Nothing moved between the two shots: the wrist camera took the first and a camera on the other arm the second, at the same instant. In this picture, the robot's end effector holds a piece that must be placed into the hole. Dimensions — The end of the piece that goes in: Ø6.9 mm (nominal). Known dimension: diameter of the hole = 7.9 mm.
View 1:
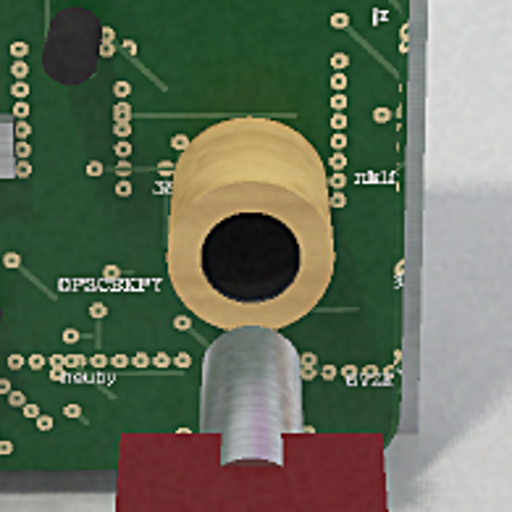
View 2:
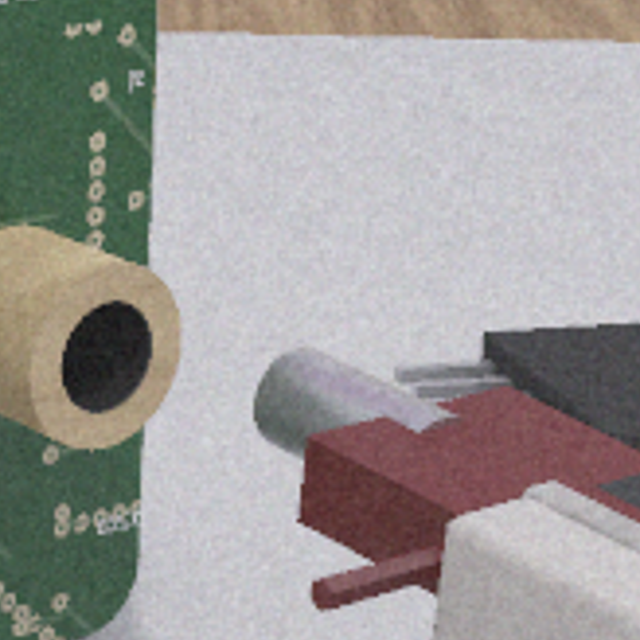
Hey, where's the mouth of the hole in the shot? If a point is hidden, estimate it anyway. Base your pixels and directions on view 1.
(250, 257)

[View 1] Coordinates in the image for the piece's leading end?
(251, 365)

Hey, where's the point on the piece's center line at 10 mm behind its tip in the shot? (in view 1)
(251, 463)

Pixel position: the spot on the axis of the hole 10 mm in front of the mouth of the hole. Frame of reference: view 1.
(251, 326)

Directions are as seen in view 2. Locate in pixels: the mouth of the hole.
(107, 357)

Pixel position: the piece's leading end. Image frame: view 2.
(292, 394)

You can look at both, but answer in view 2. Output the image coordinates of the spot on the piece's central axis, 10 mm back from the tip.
(396, 448)

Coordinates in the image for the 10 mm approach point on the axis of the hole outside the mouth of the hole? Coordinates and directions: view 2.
(197, 396)

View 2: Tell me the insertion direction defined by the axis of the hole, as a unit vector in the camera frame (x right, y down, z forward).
[-0.57, -0.32, 0.75]

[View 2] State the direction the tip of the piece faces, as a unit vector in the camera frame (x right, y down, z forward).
[-0.56, -0.39, 0.73]

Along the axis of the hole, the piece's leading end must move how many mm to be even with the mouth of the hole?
20 mm

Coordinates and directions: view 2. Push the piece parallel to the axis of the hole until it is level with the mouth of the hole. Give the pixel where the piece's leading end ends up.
(107, 318)

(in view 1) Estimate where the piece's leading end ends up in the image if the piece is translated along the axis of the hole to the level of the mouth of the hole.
(249, 225)

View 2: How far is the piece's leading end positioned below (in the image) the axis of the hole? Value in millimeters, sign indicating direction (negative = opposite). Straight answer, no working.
-2

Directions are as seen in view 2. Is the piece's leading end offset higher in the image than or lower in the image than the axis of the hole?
higher

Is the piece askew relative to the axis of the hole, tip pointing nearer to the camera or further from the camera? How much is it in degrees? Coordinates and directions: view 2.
1° nearer

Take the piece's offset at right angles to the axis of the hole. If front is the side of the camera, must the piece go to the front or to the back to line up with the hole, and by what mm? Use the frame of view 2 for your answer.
To the back, 1 mm.

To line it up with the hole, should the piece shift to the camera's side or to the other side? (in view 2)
the other side

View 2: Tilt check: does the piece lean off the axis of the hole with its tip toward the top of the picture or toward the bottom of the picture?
up
